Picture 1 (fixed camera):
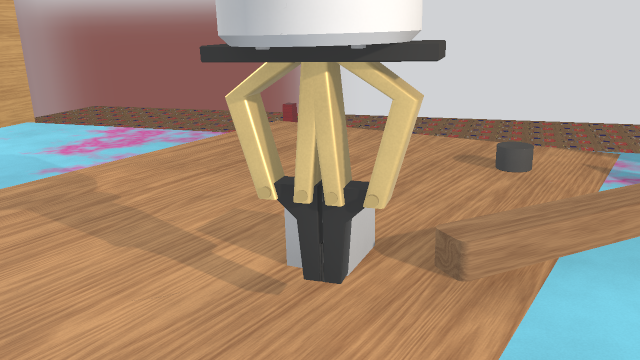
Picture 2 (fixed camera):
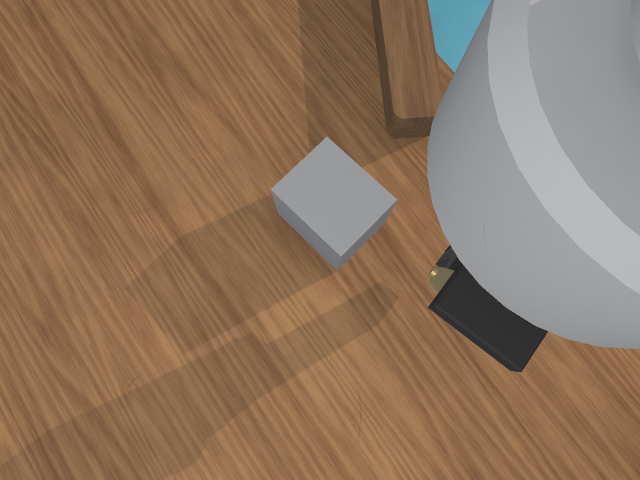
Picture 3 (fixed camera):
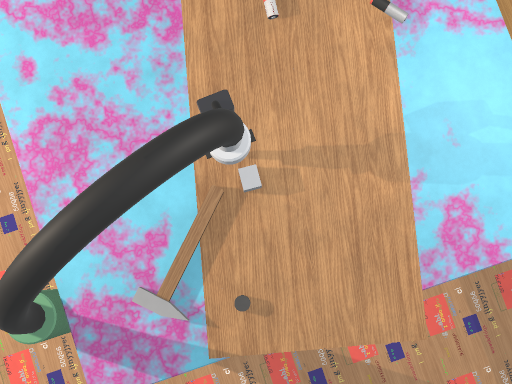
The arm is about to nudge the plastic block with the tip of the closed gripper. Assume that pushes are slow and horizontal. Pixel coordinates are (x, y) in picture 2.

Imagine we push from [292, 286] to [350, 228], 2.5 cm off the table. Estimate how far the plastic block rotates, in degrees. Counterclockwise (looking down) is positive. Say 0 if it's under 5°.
33
